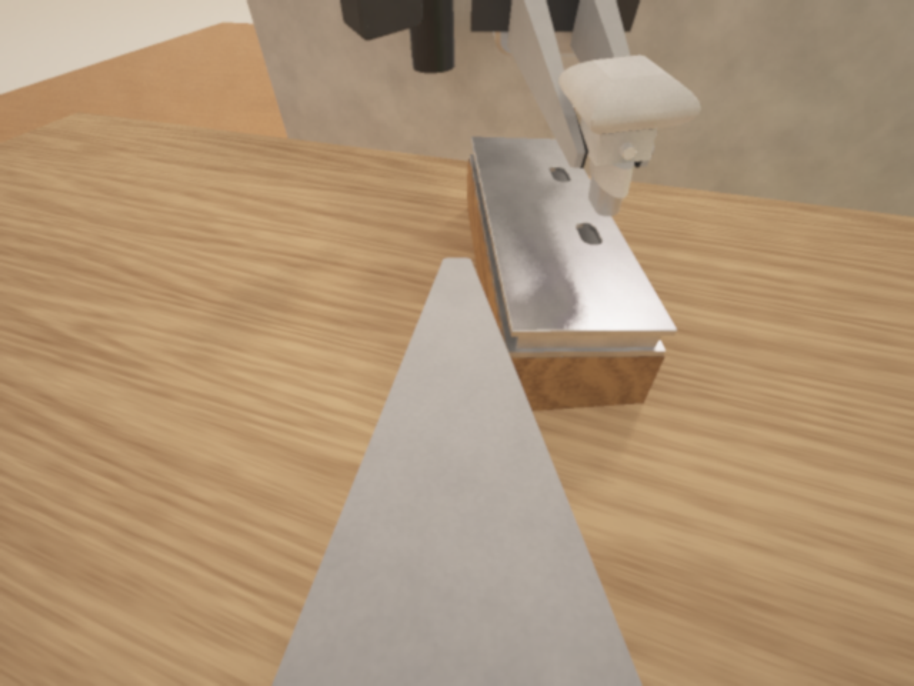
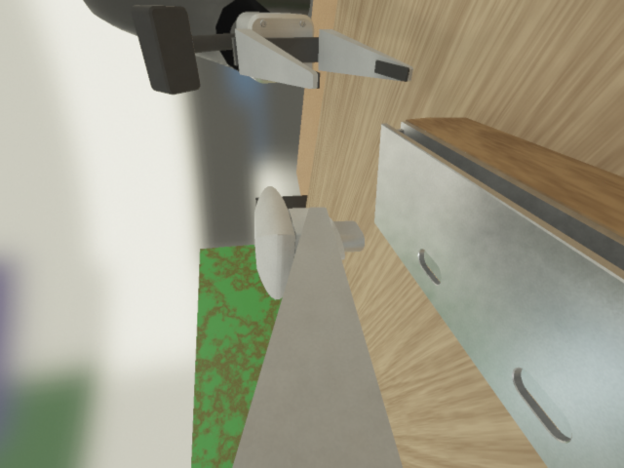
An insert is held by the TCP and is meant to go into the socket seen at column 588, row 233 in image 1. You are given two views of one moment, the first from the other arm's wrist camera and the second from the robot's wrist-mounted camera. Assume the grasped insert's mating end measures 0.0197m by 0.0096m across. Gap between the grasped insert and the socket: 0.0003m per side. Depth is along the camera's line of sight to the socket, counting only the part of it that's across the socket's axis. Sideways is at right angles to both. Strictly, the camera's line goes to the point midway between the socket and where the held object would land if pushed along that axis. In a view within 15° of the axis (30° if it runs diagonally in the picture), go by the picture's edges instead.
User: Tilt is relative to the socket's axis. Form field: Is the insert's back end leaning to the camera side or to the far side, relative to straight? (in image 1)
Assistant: The back end leans 3° to the camera side.
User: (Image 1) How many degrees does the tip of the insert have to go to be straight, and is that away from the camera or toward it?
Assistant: 3°, toward the camera
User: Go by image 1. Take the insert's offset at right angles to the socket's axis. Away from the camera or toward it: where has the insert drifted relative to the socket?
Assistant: Toward it
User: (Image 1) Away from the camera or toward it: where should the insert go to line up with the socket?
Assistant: Away from it
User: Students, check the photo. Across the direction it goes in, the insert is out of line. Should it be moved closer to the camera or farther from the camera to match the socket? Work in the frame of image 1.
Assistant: Farther
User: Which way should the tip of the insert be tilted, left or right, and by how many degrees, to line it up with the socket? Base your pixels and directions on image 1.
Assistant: Left, 7 degrees
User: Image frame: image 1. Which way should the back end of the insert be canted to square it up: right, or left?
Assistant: It should be canted right.
